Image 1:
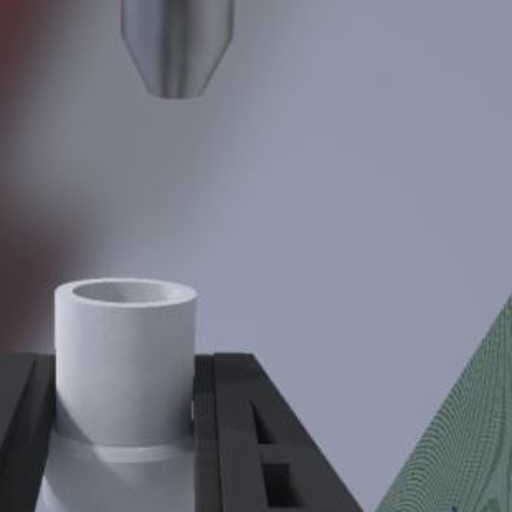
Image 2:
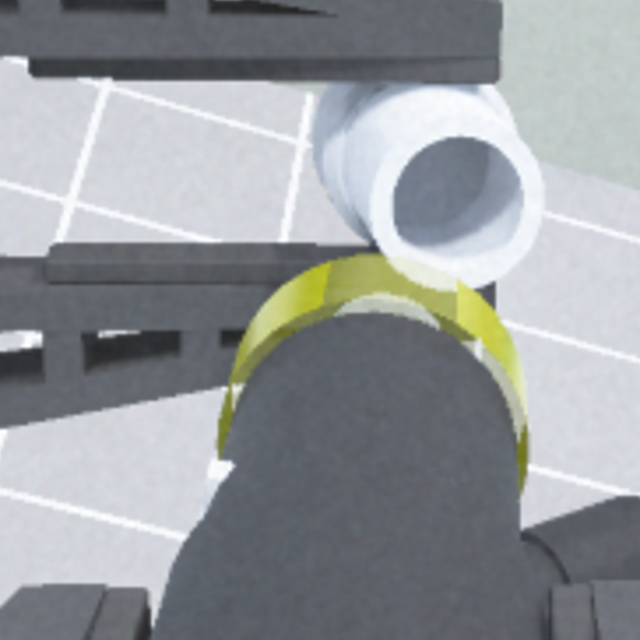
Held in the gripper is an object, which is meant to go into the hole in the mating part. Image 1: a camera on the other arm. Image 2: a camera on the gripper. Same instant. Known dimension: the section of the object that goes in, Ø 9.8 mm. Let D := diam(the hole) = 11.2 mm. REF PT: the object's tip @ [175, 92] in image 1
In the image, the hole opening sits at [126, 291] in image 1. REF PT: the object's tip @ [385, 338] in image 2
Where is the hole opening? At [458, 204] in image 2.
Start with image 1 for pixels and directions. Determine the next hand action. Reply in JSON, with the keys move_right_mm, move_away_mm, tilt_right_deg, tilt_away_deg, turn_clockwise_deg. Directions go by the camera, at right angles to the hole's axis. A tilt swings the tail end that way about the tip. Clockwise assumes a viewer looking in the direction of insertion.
{"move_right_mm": -4.3, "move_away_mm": 9.8, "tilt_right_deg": 0, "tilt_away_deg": 12, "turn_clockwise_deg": 0}
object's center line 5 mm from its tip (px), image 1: [177, 34]
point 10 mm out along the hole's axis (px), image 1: [127, 194]
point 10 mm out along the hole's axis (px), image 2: [483, 237]
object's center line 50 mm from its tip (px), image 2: [355, 621]
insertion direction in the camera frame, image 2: [-0.22, -0.47, 0.86]
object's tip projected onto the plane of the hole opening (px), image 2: [342, 262]
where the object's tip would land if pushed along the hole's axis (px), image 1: [169, 313]

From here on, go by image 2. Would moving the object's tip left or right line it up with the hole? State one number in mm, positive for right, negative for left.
10
